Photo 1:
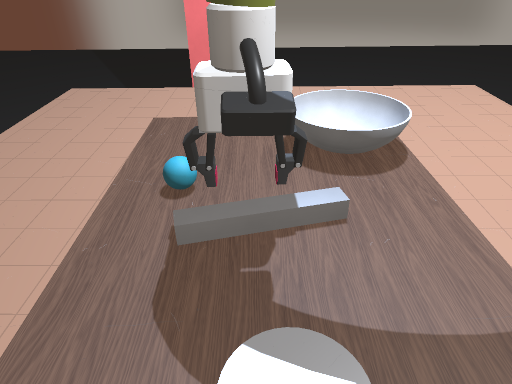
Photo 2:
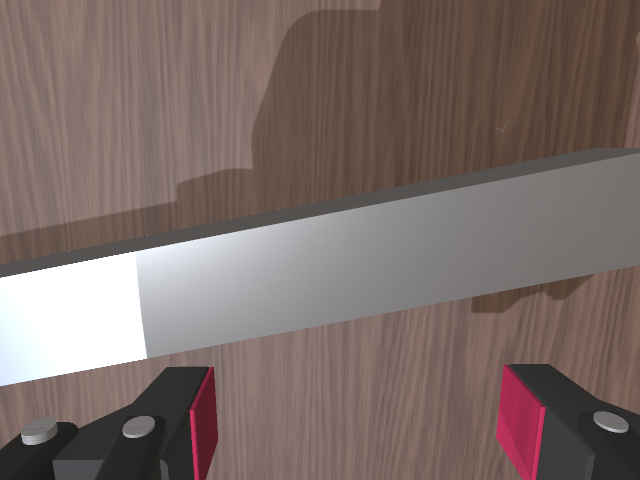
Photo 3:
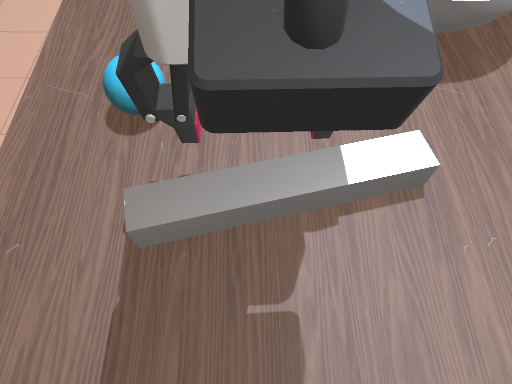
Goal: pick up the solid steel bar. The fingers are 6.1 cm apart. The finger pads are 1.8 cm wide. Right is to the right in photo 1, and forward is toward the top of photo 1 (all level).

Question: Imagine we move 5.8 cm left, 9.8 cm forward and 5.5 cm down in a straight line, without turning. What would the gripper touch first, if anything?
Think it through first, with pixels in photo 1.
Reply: Path of the gripper's tip: [246, 181] to [206, 180]
Height above the table: 3.8 cm to -1.7 cm
After 4.8 cm, a finger hits the ball at [184, 164].
Answer: The ball
